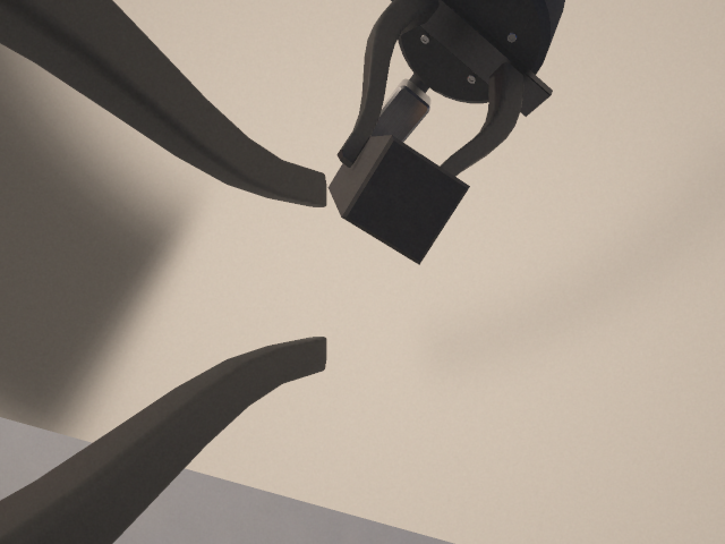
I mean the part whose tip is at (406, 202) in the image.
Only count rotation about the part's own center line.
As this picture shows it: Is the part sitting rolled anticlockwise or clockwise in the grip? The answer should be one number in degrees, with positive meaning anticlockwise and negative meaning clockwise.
+5

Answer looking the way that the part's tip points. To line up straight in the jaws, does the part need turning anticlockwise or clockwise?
anticlockwise

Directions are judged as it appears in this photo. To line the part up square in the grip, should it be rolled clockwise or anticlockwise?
clockwise
